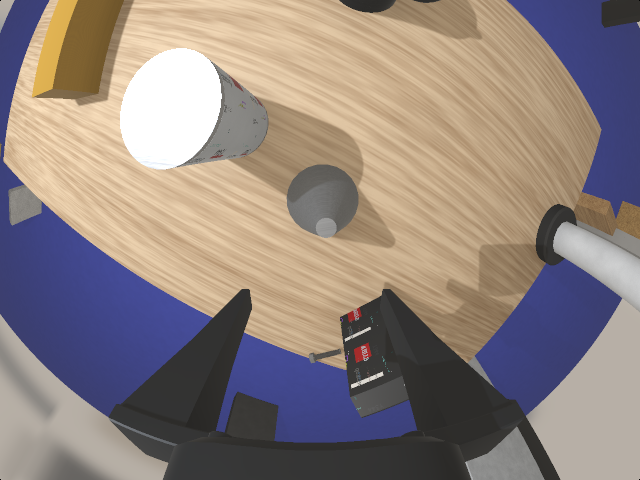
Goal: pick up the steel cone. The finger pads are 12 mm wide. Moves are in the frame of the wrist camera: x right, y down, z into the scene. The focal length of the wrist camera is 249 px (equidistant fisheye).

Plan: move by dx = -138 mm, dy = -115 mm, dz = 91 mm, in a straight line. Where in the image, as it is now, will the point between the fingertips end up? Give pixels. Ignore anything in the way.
[176, 150]

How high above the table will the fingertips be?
14 mm

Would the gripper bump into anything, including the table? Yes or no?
Yes

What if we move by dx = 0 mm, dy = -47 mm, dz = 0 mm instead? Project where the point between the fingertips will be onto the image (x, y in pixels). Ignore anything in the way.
[316, 197]

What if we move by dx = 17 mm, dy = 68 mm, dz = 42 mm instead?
[341, 377]
